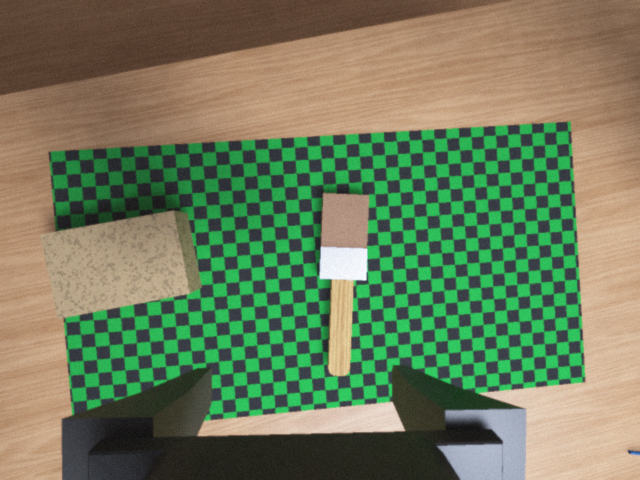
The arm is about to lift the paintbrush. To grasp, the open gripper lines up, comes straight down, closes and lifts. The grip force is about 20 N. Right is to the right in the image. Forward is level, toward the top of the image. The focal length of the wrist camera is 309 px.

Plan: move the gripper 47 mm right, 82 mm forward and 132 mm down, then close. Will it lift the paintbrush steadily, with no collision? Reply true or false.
true
